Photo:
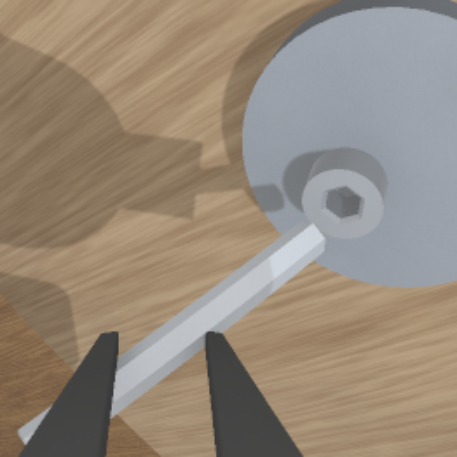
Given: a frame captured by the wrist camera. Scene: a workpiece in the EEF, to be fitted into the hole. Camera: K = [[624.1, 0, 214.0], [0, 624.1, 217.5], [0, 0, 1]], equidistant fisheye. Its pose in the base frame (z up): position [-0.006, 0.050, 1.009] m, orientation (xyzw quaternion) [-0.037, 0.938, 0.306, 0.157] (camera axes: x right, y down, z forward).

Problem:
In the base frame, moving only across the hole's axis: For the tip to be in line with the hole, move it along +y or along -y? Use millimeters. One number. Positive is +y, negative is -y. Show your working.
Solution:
Move right ≈ 4.4 mm, along [-0.99, 0.16, 0.00]
Move to the far side ≈ -4.3 mm, along [0.16, 0.99, 0.00]
y: 4.4 × 0.16 + -4.3 × 0.99 = -3.6 mm
=> -3.6

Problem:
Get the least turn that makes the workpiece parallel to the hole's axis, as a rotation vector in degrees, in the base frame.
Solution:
[9, -31, 0]

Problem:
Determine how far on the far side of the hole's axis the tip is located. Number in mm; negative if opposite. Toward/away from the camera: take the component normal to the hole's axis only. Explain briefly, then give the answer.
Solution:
Tip at (314, 235), hole at (342, 205)
Gap along the axis ≈ 8.9 mm
Pushed straight in, it lands at (320, 213)
Its miss has a component of 14.4 px to the far side
Scale that way ≈ 3.38 px/mm
Offset = 14.4 / 3.38 = 4.3 mm
=> 4.3

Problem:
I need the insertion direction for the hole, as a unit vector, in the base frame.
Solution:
[0.00, 0.00, -1.00]

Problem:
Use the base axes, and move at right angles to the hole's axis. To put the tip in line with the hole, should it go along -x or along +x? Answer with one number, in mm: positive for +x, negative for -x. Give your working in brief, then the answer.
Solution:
Move right ≈ 4.4 mm, along [-0.99, 0.16, 0.00]
Move to the far side ≈ -4.3 mm, along [0.16, 0.99, 0.00]
x: 4.4 × -0.99 + -4.3 × 0.16 = -5.0 mm
=> -5.0

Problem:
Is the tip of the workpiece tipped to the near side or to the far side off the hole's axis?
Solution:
Near side

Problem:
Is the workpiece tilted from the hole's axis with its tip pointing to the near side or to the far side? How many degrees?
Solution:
Near side, 15°

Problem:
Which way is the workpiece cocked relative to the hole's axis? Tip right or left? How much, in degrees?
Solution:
Right, 29°

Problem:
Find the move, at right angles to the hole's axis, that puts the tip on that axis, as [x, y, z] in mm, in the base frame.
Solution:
[-5.0, -3.5, 0.0]

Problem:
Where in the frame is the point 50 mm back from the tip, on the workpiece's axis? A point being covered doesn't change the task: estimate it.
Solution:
(143, 365)

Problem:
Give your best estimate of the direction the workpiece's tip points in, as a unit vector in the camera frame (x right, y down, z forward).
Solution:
[0.75, -0.52, 0.42]

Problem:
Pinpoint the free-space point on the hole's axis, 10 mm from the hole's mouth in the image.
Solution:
(335, 229)

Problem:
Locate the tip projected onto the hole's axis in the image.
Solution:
(336, 226)

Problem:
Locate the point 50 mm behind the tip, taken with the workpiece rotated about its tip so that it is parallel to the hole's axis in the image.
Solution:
(256, 402)
